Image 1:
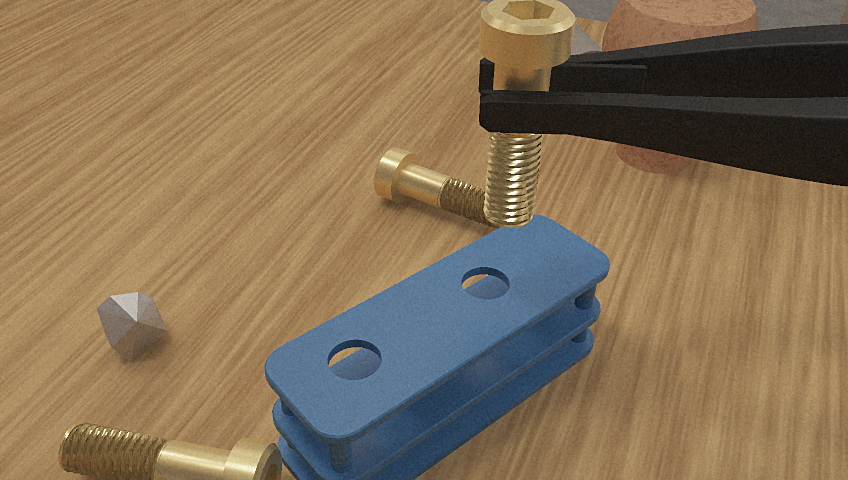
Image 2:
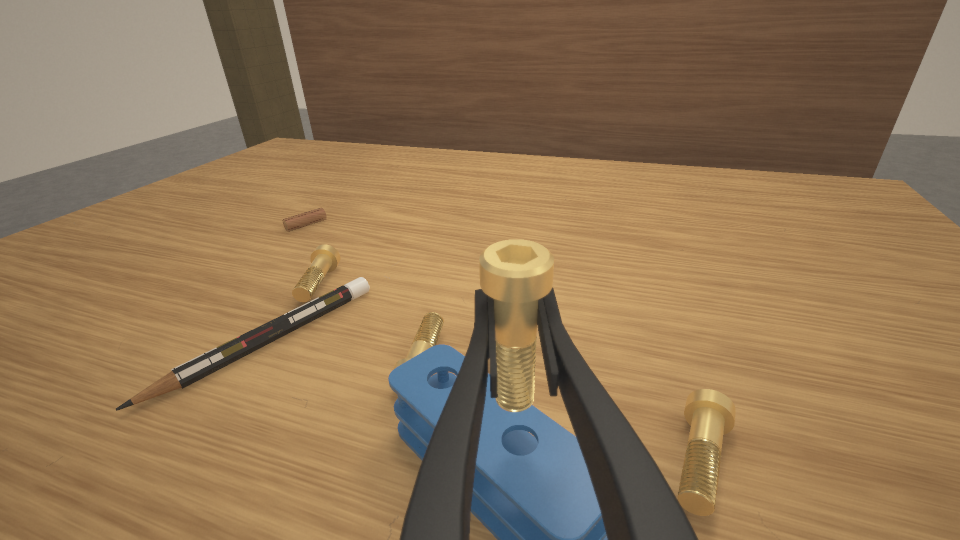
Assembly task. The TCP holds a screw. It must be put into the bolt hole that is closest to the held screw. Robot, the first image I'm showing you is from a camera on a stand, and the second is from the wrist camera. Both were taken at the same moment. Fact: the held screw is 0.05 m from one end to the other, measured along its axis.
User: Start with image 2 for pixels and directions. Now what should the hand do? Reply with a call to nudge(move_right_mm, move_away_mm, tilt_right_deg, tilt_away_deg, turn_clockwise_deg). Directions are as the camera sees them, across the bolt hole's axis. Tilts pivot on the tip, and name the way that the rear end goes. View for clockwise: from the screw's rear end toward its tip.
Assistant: nudge(1.9, 4.0, 0, 0, 0)
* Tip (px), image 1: (508, 214)
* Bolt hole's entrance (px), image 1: (485, 282)
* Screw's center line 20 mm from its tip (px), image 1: (515, 141)
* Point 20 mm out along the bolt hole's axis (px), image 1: (490, 221)
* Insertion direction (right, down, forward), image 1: [-0.01, 0.78, 0.62]
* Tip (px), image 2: (514, 398)
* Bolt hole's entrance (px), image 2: (519, 439)
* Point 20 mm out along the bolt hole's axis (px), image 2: (520, 397)
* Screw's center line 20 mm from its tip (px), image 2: (515, 347)
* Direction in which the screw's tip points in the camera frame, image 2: [0.03, 0.86, 0.51]
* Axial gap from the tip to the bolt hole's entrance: 23.8 mm
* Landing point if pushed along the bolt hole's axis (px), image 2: (514, 449)
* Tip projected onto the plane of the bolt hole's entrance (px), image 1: (500, 289)

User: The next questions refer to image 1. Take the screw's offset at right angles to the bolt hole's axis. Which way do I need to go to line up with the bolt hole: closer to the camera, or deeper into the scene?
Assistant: Deeper into the scene.

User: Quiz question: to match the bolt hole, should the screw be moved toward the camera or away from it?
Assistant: Away from it
